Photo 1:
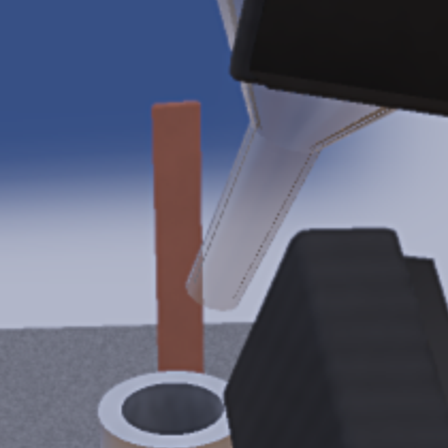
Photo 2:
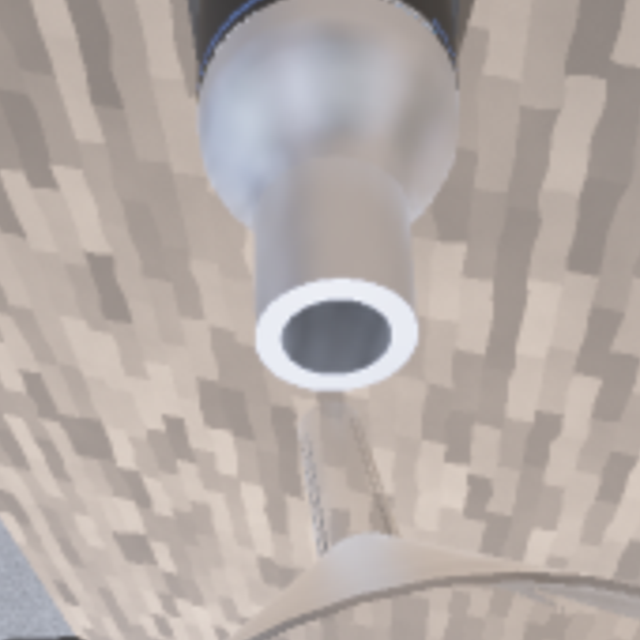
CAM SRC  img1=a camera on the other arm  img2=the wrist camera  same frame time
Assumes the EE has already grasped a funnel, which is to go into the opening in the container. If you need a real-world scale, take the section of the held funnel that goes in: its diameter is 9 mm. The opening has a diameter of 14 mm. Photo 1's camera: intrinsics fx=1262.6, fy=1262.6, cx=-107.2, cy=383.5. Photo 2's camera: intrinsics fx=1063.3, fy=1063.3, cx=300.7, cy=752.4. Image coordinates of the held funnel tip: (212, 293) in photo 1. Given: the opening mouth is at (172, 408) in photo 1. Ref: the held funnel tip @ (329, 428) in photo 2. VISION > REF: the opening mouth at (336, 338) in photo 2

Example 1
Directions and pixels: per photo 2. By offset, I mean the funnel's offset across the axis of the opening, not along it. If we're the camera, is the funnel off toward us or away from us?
toward us
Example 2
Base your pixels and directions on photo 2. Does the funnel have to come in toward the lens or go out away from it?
out
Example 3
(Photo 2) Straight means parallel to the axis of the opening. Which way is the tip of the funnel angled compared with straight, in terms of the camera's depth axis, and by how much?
Away from the camera, 21.3°
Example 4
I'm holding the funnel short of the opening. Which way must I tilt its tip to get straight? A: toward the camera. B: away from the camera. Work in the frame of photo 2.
A
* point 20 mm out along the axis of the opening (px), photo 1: (168, 278)
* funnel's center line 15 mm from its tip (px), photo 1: (256, 199)
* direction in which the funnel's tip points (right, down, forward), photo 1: [-0.20, 0.74, 0.65]
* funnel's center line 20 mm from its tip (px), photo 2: (357, 538)
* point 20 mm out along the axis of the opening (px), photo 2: (341, 477)
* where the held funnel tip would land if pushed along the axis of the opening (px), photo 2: (325, 307)
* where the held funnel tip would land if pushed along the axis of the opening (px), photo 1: (213, 403)
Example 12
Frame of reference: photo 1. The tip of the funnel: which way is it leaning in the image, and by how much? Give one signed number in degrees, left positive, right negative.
21.0°
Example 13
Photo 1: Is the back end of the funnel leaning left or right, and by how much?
Right, 21.0°
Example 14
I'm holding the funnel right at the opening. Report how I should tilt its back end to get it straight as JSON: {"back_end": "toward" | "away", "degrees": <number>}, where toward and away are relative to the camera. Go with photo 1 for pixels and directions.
{"back_end": "away", "degrees": 8.0}
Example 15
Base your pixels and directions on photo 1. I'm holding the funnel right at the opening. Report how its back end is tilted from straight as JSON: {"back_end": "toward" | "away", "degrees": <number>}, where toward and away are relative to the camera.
{"back_end": "toward", "degrees": 8.0}
